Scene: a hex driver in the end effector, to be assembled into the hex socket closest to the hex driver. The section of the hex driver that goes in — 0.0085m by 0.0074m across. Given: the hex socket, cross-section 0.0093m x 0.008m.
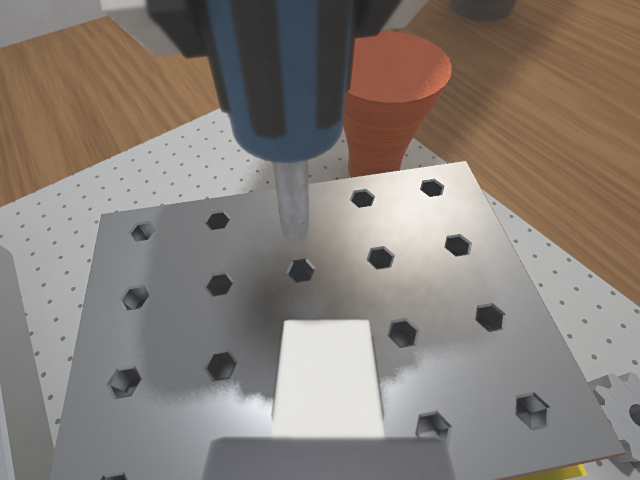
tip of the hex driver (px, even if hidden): (295,232)
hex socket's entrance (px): (300,270)
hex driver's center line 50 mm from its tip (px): (285,84)
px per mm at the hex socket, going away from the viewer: 2.4
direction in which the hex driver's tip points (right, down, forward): [-0.01, 0.55, 0.84]
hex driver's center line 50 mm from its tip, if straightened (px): (274,85)
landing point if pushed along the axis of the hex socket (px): (300,269)
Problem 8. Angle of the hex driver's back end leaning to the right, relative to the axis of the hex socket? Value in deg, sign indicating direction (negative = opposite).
+2
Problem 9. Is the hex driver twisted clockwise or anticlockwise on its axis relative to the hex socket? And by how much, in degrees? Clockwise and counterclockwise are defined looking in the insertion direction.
0 degrees
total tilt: 2 degrees
